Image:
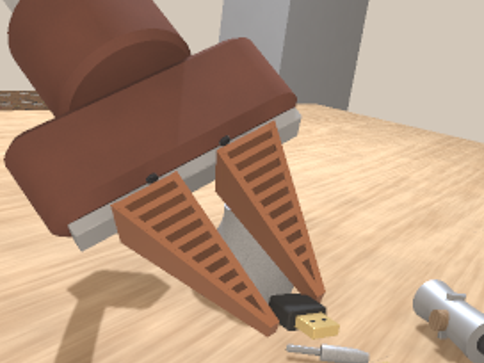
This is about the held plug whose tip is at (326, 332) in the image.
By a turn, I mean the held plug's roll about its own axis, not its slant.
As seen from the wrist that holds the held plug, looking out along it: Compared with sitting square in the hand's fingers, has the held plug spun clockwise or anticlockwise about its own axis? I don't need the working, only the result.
anticlockwise
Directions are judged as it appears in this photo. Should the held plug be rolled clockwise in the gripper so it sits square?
no
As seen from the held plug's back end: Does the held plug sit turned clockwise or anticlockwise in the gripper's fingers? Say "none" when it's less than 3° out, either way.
anticlockwise
